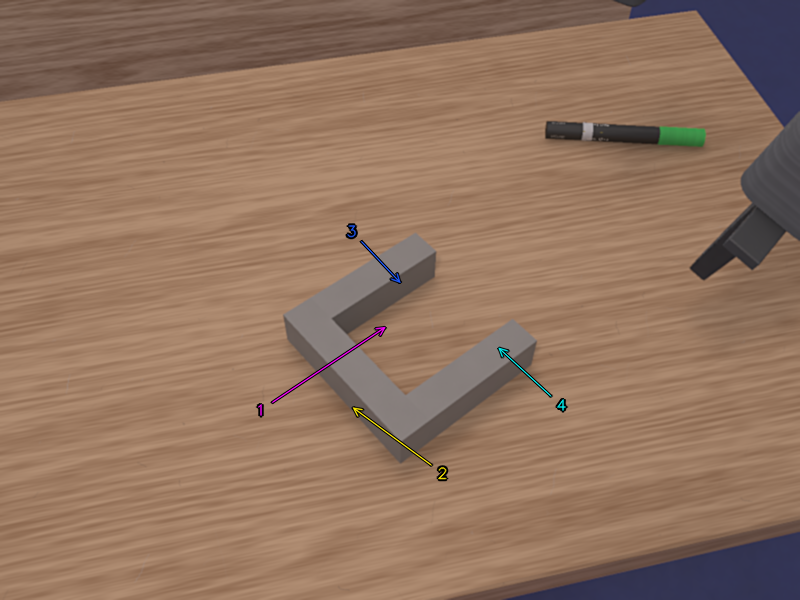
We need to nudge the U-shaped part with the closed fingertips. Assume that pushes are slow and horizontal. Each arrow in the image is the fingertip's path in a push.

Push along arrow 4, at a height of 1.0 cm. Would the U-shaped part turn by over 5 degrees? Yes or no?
Yes
